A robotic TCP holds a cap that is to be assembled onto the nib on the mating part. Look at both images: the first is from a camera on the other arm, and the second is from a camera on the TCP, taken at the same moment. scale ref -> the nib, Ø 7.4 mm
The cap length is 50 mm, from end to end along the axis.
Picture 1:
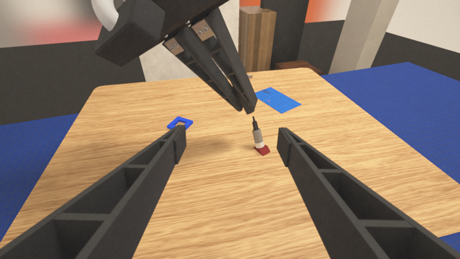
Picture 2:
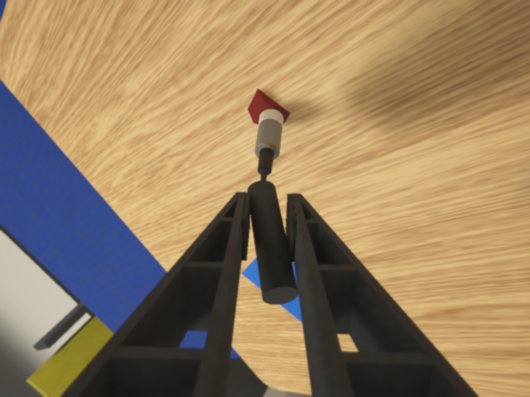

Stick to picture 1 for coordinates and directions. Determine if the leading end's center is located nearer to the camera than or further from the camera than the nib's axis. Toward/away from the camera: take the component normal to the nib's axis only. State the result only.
nearer

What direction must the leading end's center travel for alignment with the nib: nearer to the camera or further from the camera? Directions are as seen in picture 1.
further

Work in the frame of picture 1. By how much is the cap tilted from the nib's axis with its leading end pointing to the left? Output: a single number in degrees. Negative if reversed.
-13.1

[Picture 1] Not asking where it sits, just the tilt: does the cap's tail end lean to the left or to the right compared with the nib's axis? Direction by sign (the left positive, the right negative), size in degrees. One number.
13.1

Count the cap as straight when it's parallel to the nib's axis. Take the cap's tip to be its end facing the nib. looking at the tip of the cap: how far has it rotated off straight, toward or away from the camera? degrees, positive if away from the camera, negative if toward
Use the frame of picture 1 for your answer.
-4.0°

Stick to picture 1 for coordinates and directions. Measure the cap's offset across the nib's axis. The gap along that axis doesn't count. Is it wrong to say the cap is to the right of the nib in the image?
Yes

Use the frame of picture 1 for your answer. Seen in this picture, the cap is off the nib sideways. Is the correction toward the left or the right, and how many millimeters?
Toward the right, 2 mm
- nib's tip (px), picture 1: [253, 116]
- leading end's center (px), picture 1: [250, 112]
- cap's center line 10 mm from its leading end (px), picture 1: [247, 105]
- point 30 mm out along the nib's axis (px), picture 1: [248, 95]
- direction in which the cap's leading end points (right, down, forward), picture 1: [0.46, 0.87, 0.20]
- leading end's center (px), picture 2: [261, 190]
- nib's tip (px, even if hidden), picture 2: [262, 183]
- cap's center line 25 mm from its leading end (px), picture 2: [269, 236]
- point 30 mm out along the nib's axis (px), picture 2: [255, 239]
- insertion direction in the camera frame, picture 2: [0.10, -0.77, 0.63]
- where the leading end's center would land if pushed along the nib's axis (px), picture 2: [262, 178]
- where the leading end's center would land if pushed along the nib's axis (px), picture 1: [252, 117]
